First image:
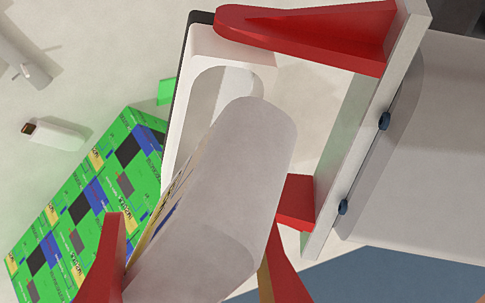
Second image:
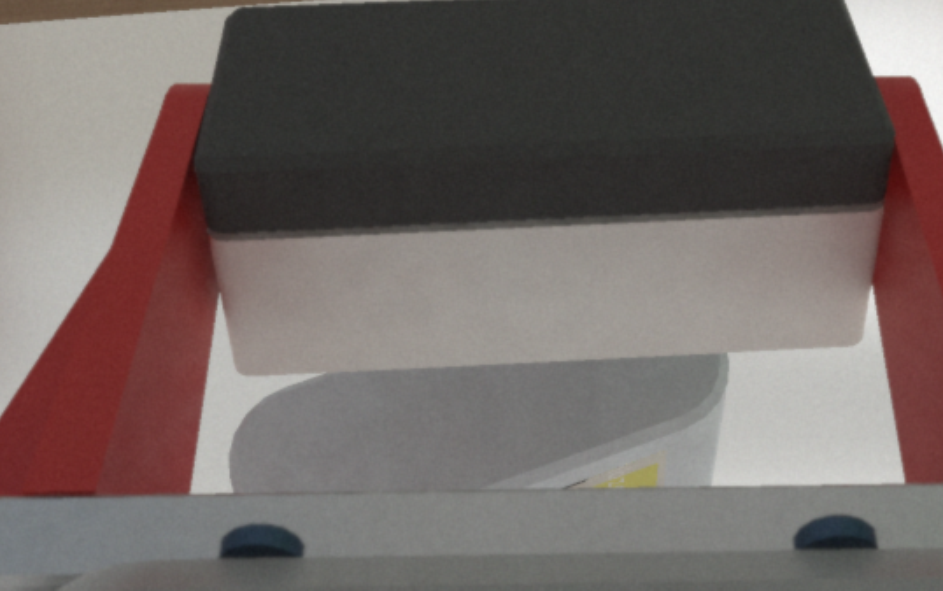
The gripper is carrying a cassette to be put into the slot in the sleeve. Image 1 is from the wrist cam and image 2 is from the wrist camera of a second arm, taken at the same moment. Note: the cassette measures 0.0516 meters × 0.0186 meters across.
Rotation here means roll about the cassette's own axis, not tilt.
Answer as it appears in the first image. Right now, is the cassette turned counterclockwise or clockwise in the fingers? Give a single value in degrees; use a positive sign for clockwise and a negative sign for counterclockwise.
28

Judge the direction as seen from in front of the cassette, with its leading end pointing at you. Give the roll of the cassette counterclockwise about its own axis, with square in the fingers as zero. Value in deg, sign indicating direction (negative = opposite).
28

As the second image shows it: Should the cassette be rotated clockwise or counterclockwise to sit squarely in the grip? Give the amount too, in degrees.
28° clockwise

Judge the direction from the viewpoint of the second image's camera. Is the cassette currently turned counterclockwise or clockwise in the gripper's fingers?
counterclockwise
